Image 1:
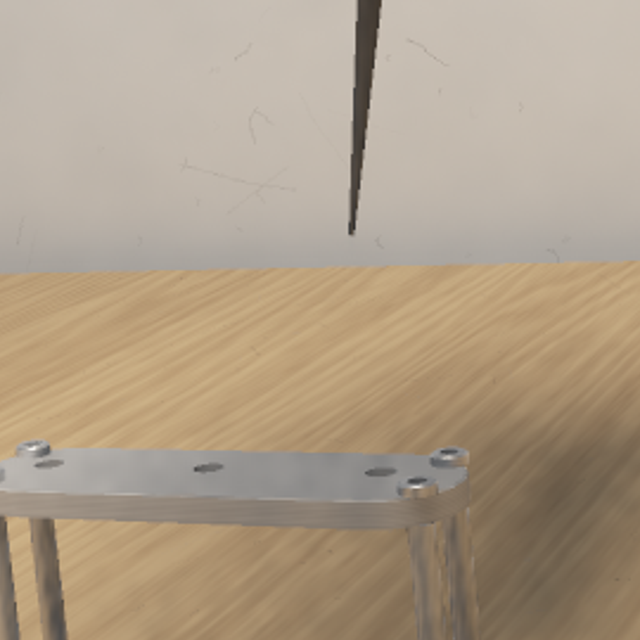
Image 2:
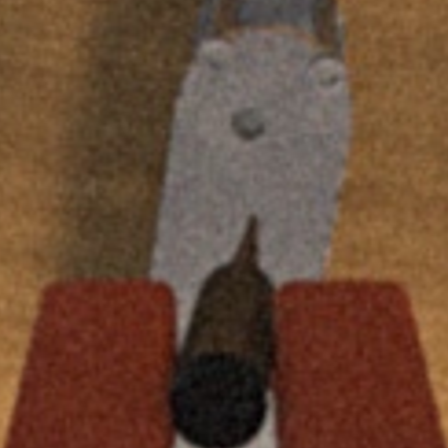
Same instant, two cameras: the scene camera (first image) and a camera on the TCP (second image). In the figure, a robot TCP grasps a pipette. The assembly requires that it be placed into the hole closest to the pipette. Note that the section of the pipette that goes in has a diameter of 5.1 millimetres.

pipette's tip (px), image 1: (351, 234)
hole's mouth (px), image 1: (381, 472)
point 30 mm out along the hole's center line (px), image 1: (364, 307)
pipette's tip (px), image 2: (254, 218)
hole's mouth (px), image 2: (247, 123)
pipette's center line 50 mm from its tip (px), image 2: (238, 297)
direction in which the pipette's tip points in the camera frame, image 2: [0.05, -0.06, 1.00]
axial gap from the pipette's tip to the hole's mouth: 4.4 cm
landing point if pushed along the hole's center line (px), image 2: (262, 126)
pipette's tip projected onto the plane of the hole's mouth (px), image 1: (375, 476)
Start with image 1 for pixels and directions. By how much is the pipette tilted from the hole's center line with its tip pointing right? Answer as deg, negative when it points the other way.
-10
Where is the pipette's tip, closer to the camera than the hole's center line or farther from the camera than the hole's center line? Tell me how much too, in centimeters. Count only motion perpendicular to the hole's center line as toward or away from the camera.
closer, 0.2 cm
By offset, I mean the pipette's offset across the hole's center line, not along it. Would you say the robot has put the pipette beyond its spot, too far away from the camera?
No
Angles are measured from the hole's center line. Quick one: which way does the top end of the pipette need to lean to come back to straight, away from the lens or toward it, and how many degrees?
Away from the lens, 2°
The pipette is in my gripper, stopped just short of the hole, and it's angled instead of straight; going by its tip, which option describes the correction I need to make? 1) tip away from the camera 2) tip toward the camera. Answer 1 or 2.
2
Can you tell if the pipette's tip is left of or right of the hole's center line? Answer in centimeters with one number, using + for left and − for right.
0.1
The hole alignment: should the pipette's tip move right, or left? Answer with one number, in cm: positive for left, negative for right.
-0.1
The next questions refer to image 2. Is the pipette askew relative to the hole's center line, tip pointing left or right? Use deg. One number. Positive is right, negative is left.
1
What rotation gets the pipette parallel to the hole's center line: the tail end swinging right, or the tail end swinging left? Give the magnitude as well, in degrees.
right, 1°
